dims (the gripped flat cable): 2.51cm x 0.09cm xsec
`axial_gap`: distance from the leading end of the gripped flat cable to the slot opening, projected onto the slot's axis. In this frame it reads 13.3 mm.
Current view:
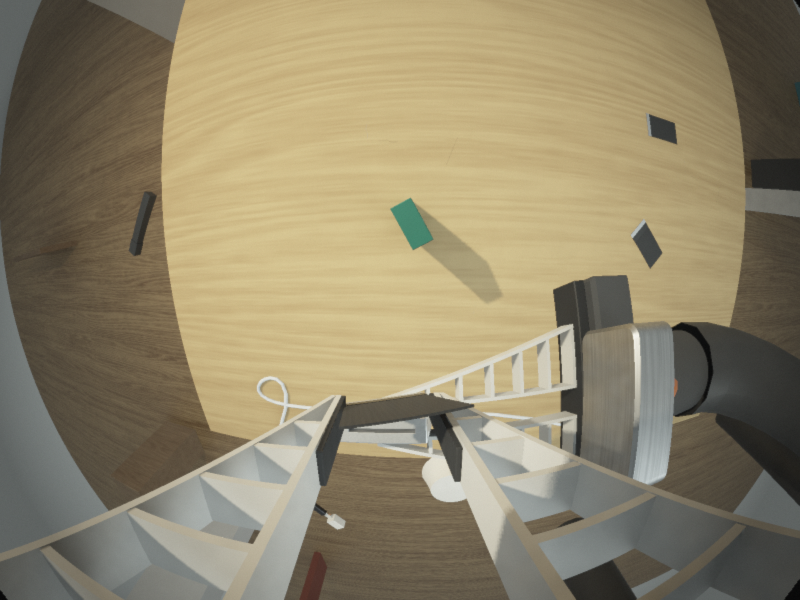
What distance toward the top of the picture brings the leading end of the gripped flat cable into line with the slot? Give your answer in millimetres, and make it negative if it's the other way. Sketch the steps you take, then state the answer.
Leading end at (383, 399), slot at (380, 431)
Gap along the axis ≈ 13.3 mm
Pushed straight in, it lands at (391, 393)
Its miss has a component of 38.5 px toward the top of the picture
Scale that way ≈ 2.56 px/mm
Offset = 38.5 / 2.56 = 15.0 mm
Answer: -15.0

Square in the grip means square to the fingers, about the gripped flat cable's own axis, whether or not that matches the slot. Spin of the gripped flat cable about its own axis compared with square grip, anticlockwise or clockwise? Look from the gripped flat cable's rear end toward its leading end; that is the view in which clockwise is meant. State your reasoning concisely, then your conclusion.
Across its leading end, its midline runs from (345, 403) to (419, 393)
Square in the fingers, that would run from (345, 399) to (420, 397)
So it's rolled about 6° anticlockwise
Answer: anticlockwise

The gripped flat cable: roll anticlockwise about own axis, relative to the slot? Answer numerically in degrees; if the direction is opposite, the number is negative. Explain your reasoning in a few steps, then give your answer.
Across its leading end, its midline runs from (345, 403) to (419, 393)
Matched to the slot, that would run from (345, 400) to (420, 396)
So it's rolled about 5° anticlockwise
Answer: 5

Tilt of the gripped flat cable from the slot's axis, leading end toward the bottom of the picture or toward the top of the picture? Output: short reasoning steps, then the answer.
Leading end at (383, 399)
30 mm back along its center line: (396, 408)
If it were straight, that would be at (355, 419)
The difference has a component of 11.8 px toward the top of the picture
At about 4.09 px/mm, that's 11.8 / 4.09 = 2.9 mm
Its rear end leans asin(2.9 / 30) = 6° that way, so its leading end points toward the bottom of the picture
Answer: down

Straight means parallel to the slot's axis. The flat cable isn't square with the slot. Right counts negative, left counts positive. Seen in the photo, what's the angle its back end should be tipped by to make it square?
18°

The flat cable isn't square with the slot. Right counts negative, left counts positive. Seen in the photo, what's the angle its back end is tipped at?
-18°

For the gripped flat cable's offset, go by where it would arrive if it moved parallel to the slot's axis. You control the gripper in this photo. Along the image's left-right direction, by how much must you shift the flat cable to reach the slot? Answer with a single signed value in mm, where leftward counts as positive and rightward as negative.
+4.0 mm

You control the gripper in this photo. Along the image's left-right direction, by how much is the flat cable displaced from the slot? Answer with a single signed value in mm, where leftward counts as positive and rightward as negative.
-4.0 mm
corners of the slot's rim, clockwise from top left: (348, 428), (414, 429), (414, 433), (348, 432)
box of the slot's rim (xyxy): [348, 428, 414, 433]
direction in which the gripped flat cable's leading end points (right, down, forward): [-0.14, 0.26, 0.96]
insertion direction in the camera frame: [0.18, 0.17, 0.97]
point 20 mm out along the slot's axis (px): (366, 447)
